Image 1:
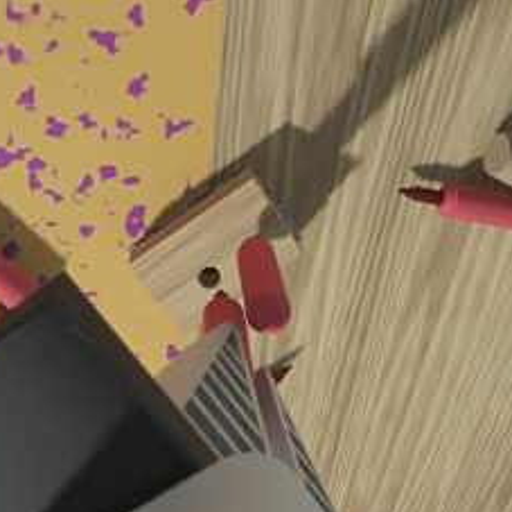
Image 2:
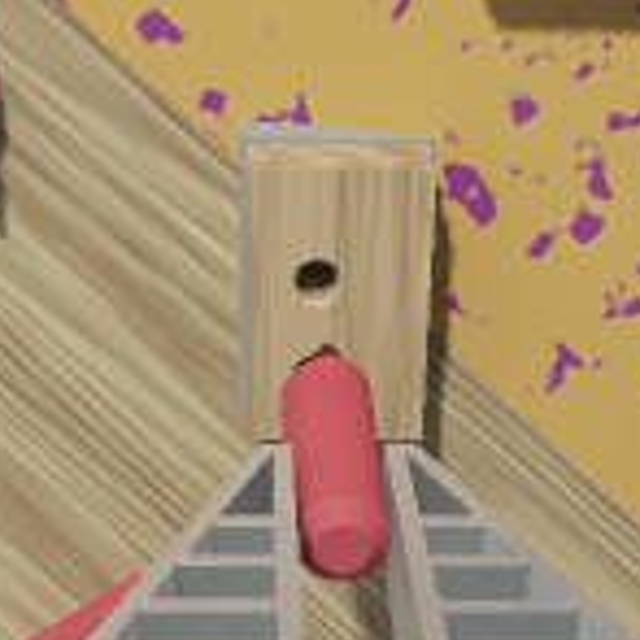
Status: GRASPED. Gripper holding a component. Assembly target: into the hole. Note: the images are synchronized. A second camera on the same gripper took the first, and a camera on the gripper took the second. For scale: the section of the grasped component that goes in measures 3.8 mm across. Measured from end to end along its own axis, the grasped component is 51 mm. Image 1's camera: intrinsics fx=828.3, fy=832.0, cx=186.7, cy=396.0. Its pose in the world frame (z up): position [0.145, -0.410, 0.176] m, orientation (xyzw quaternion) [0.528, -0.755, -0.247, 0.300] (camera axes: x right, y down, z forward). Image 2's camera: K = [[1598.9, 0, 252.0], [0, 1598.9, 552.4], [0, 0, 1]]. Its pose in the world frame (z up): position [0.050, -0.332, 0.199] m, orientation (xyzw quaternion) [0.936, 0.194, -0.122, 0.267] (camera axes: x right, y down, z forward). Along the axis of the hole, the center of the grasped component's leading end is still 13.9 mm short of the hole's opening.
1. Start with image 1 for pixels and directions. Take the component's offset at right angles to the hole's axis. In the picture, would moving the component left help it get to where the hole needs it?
Yes
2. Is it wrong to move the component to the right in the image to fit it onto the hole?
Yes
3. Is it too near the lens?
Yes
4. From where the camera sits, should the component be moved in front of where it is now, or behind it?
behind
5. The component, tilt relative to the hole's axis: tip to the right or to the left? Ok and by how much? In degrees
0°
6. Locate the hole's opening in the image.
(210, 277)
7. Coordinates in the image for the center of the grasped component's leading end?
(220, 289)
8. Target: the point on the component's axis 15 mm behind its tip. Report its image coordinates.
(223, 316)
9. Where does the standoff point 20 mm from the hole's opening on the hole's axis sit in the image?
(212, 309)
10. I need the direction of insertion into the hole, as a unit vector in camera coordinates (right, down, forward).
[0.00, -0.48, 0.88]
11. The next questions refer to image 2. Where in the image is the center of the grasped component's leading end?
(326, 344)
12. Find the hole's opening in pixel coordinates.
(317, 282)
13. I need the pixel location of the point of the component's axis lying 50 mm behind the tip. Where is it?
(342, 544)
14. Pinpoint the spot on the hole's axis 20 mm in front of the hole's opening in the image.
(322, 340)
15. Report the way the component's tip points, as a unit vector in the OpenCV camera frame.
[0.01, -0.48, 0.88]
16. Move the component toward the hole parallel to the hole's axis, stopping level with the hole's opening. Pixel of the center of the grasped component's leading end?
(322, 303)
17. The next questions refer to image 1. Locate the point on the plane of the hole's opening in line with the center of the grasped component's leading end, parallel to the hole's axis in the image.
(218, 268)
